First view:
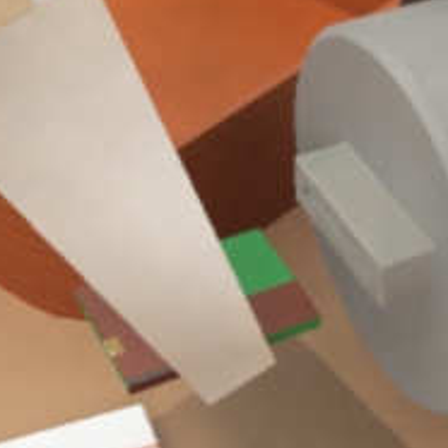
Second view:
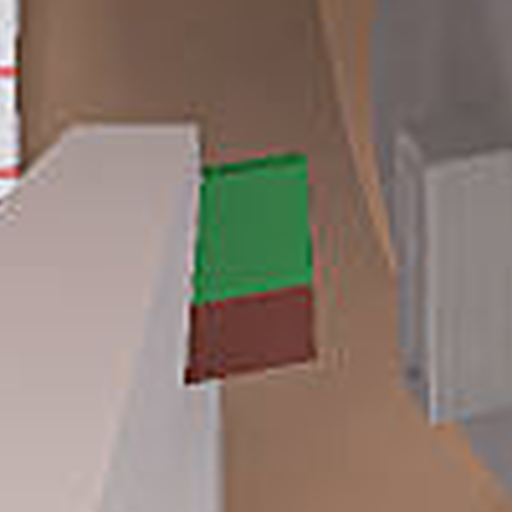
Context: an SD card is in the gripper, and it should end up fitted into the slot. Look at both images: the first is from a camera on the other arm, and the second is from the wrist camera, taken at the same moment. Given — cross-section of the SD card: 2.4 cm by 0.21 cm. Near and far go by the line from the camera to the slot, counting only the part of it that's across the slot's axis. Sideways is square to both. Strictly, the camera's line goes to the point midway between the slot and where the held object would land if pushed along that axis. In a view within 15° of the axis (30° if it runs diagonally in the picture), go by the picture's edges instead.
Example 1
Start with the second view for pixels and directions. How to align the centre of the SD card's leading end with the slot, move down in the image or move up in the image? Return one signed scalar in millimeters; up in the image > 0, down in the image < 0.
-4.1
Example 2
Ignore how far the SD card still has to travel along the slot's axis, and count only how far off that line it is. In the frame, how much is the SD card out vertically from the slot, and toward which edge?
4.1 mm, toward the top edge
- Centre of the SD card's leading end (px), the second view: [309, 259]
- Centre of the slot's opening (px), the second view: [411, 280]
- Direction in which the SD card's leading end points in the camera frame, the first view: [0.86, -0.30, 0.42]
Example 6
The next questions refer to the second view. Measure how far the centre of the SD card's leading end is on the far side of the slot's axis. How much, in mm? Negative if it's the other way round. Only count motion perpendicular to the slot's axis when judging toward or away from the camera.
+5.4
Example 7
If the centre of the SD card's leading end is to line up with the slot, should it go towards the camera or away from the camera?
Towards
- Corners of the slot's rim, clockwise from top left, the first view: [302, 181], [371, 269], [371, 282], [303, 194]
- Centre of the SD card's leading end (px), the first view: [289, 275]
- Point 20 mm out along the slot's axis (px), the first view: [221, 268]
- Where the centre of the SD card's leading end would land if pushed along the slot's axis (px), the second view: [387, 243]
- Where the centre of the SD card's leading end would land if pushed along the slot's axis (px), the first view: [335, 260]
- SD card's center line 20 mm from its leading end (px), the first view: [174, 315]
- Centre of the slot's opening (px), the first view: [335, 230]
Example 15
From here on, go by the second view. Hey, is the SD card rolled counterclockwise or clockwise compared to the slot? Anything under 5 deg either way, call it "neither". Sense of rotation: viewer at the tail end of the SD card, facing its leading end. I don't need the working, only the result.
neither
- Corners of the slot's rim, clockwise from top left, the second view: [404, 166], [415, 180], [418, 385], [408, 370]
